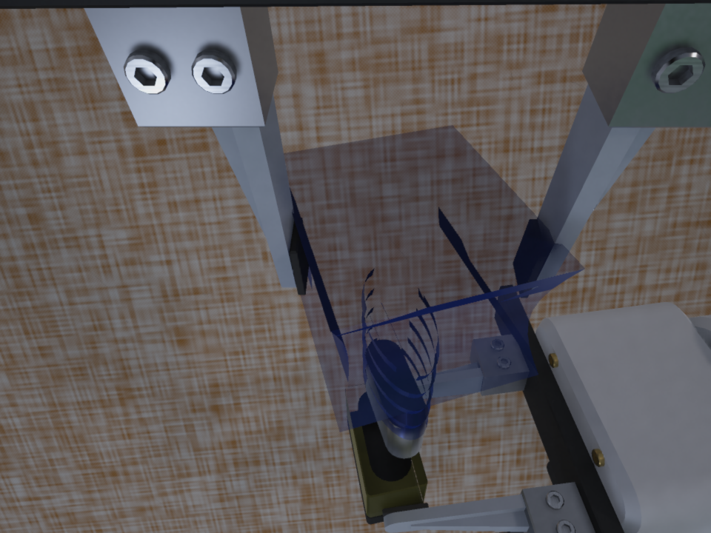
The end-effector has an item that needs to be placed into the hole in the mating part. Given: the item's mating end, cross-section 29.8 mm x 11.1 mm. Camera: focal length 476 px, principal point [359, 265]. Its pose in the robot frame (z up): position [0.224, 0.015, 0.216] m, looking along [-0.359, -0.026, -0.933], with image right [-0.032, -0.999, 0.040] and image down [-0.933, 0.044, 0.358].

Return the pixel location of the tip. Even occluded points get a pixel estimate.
[392, 414]
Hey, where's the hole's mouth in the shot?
[383, 431]
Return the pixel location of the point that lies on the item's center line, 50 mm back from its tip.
[399, 308]
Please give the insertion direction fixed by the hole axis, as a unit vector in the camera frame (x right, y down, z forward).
[0.02, 0.72, 0.69]
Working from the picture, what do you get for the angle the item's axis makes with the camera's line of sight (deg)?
28.7 deg
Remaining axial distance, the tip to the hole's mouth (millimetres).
8 mm
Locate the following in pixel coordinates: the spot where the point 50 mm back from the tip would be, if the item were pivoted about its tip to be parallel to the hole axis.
[399, 308]
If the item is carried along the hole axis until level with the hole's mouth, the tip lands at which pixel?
[391, 426]
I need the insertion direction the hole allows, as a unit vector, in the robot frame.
[-0.92, 0.00, -0.39]
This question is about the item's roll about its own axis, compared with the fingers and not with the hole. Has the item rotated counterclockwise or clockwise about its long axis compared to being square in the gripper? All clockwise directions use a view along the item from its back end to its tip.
counterclockwise
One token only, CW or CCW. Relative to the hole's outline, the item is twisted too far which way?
CCW
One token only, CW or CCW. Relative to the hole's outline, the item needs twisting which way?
CW
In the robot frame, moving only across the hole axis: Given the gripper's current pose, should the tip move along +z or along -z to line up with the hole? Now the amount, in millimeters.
+z, 1 mm
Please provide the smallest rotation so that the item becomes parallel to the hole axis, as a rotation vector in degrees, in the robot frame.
[0, 0, 0]
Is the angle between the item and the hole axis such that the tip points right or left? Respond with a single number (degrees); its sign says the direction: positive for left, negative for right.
0.0
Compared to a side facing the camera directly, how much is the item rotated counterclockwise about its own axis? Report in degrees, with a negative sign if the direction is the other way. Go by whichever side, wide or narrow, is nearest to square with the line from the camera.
23.0
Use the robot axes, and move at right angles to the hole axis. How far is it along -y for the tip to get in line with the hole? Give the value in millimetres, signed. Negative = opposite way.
-3
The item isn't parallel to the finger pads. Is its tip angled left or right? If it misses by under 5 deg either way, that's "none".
none
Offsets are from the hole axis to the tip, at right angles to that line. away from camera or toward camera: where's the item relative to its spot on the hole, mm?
away from camera, 2 mm
